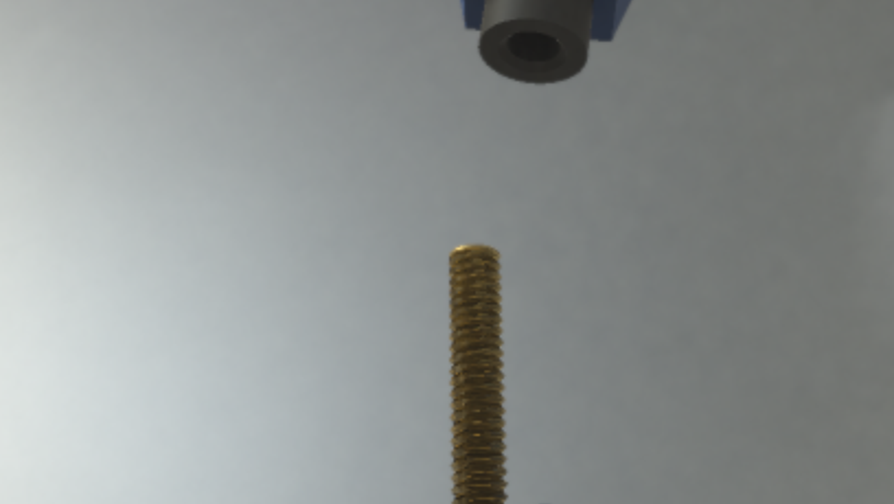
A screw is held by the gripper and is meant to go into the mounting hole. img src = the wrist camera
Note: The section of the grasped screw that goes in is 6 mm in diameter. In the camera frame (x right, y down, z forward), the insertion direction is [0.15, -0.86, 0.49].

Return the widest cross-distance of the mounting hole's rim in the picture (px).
53 px
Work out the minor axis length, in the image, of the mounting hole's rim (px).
31 px
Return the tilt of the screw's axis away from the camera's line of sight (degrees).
66.4°
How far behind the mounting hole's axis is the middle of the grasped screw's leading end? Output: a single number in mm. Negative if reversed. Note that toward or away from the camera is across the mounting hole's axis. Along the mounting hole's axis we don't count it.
0
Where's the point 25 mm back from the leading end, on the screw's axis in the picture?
(479, 476)
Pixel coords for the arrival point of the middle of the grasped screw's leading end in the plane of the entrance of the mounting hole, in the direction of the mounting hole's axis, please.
(504, 49)
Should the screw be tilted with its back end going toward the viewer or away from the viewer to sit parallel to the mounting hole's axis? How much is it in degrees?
toward, 2.0°
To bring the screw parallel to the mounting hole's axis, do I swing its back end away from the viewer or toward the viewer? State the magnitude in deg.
toward, 2.0°
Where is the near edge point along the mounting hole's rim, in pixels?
(535, 36)
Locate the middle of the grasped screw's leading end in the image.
(474, 253)
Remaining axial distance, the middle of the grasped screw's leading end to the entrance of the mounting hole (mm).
28 mm
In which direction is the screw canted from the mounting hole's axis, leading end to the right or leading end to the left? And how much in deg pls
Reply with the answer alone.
left, 8.9°
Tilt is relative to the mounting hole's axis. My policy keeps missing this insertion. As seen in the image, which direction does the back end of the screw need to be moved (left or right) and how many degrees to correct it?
Left, 8.9 degrees
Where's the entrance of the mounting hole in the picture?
(532, 52)
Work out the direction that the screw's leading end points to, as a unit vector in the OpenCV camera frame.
[0.00, -0.89, 0.47]
